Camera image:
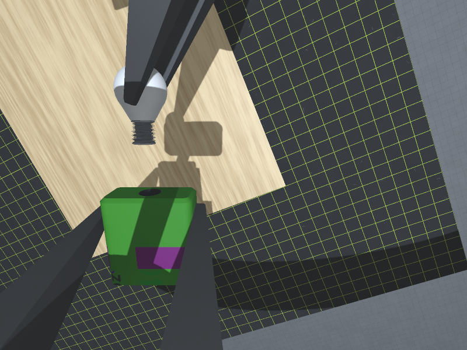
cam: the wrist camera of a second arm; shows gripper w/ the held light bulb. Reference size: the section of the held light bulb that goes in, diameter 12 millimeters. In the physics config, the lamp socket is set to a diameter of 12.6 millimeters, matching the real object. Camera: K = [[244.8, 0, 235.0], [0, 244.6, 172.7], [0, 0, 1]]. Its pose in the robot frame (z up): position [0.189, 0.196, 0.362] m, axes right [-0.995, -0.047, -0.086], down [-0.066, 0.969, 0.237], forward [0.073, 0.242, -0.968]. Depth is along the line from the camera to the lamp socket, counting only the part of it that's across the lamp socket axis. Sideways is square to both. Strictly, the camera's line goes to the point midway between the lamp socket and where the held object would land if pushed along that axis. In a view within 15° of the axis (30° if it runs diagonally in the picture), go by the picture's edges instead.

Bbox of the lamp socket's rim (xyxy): [138, 188, 161, 196]
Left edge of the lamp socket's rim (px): (138, 193)
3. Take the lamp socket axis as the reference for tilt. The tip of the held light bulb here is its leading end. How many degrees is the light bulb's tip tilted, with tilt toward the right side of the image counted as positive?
-2°
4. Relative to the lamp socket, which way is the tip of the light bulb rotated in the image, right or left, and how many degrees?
Left, 2 degrees
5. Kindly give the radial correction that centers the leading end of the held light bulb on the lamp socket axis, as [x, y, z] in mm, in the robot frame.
[1.8, 0.0, -5.4]
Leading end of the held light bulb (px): (144, 143)
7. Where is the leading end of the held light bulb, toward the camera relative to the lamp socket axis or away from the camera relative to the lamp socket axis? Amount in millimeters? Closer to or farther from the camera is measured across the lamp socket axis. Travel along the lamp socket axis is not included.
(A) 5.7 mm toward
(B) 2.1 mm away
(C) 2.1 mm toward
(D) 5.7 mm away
A
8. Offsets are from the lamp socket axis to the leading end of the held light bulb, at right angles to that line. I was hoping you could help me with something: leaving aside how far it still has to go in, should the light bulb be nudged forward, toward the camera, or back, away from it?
back
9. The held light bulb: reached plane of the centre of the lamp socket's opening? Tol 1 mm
No
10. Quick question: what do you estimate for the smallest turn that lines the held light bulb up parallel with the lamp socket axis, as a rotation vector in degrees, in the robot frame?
[-3, 0, 1]
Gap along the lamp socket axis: 28.5 mm
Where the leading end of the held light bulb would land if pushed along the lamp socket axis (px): (149, 195)
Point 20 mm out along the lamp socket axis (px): (146, 157)
